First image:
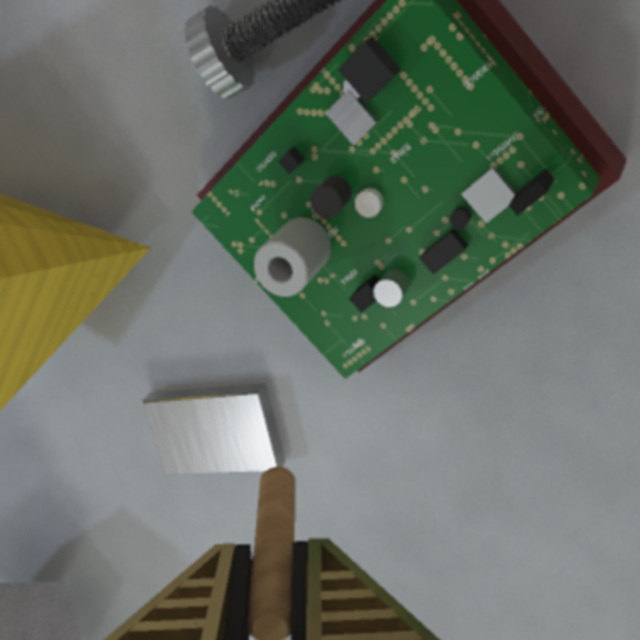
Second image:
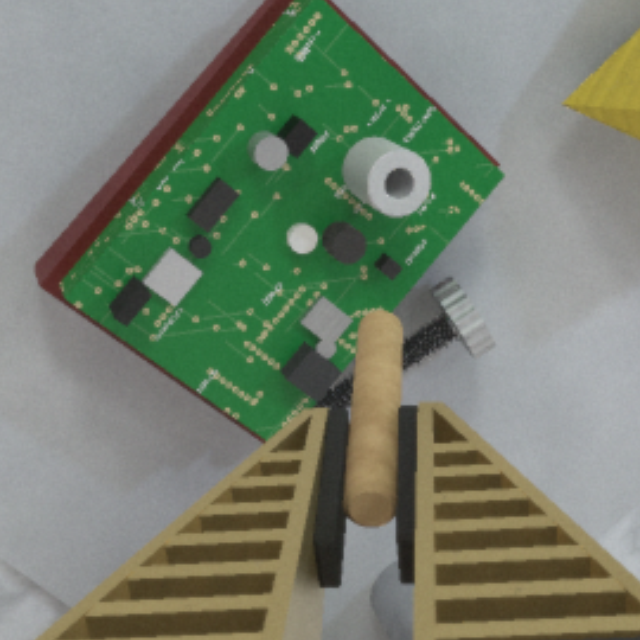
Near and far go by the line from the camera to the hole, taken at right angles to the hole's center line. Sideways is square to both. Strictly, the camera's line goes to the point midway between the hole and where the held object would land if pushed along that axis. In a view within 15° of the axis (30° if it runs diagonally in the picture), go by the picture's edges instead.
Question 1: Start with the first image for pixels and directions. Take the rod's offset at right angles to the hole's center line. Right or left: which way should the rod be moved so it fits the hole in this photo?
left
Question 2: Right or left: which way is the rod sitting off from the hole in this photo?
right
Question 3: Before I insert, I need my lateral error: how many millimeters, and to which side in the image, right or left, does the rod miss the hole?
24 mm, right
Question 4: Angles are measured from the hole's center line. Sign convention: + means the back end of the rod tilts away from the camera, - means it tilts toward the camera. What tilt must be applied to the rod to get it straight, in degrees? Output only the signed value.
+19.9
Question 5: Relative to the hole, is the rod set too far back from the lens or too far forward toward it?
Too far forward toward the lens, 18 mm.
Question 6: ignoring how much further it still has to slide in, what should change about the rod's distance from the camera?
make it farther
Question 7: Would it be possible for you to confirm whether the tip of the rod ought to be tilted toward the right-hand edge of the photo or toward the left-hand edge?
It ought to be tilted toward the right-hand edge.
